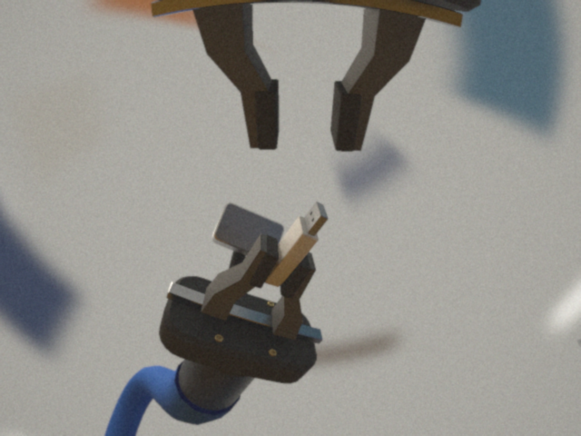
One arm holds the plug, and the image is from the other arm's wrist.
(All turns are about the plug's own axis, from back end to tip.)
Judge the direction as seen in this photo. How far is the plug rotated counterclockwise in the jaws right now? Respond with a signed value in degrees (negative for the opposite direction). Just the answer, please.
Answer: 6
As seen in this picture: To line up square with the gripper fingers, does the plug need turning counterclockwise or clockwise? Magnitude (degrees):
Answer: Clockwise, 6°
